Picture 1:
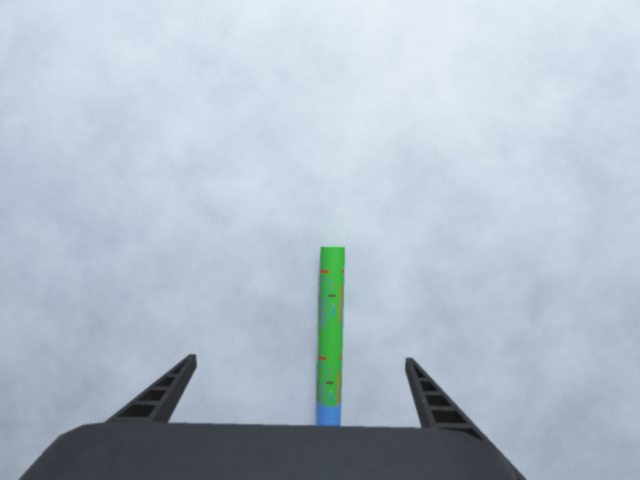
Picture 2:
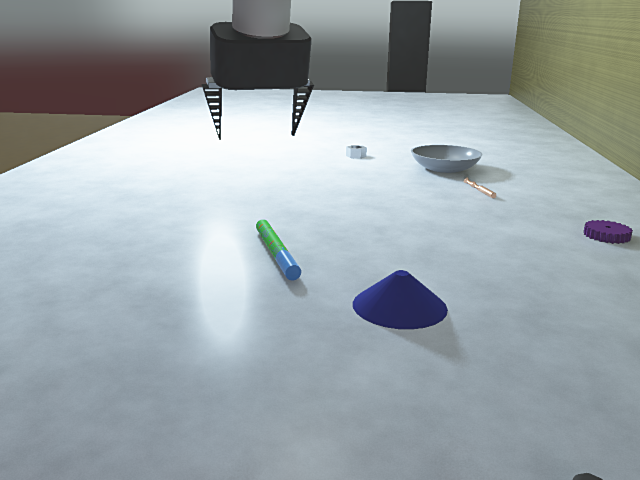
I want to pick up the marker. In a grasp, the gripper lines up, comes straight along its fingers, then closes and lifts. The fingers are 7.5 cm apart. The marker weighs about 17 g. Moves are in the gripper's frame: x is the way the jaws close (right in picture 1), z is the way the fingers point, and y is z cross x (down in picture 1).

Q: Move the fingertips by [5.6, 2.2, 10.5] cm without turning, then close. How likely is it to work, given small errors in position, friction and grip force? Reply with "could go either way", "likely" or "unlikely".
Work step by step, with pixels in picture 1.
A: Open fingertips: [341, 298] and [460, 300]
Their height above the table: 1.3 cm
Way in: a finger hits the marker at [337, 303].
Answer: unlikely

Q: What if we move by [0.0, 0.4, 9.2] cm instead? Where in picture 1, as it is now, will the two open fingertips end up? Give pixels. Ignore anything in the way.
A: [248, 278] and [375, 279]

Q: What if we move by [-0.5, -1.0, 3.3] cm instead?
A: [208, 297] and [380, 299]
